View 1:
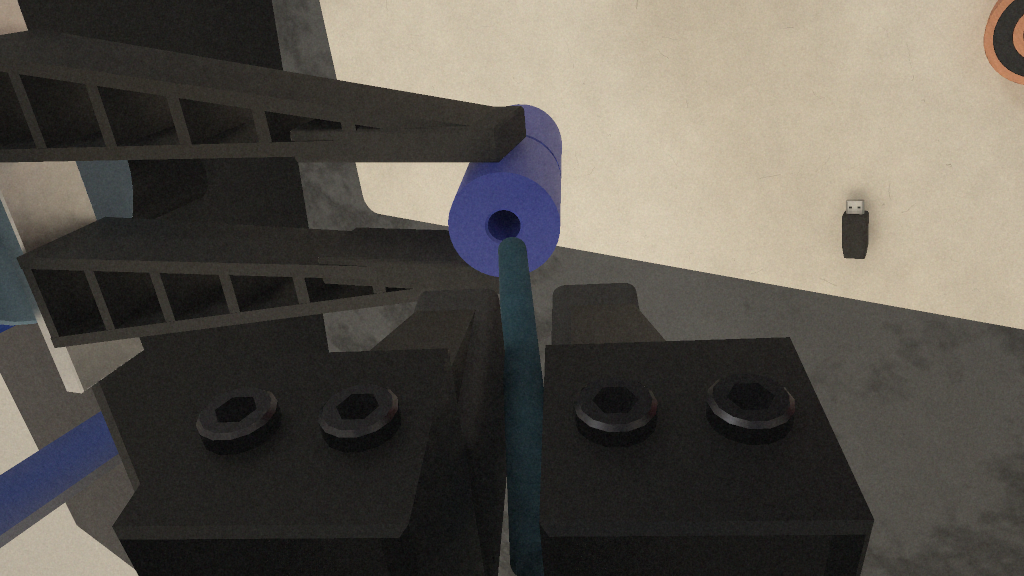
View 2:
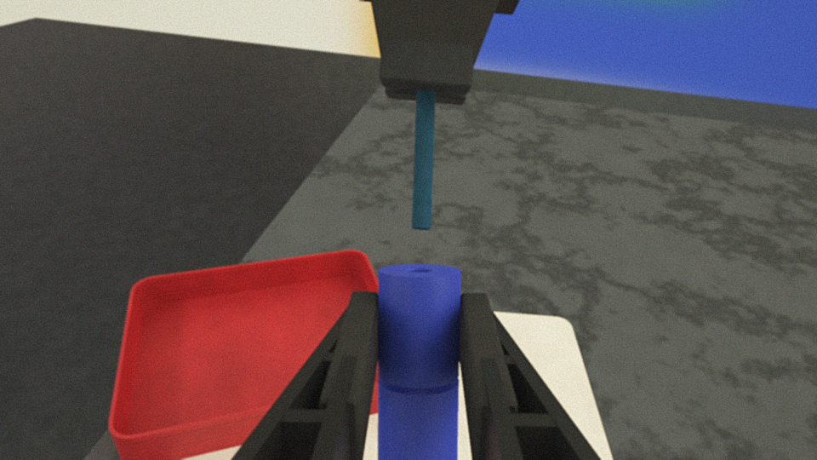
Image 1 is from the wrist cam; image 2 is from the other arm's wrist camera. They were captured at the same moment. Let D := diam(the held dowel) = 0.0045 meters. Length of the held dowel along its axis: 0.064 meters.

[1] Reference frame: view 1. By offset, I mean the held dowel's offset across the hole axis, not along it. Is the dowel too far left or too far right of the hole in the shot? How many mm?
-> Right, 2.0 mm
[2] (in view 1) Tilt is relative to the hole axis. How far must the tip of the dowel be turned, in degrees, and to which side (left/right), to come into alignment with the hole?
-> 6 degrees, right
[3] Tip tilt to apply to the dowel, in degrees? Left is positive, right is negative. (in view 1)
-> -6°
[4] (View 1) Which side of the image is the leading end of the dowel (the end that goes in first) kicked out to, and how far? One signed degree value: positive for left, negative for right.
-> 6°
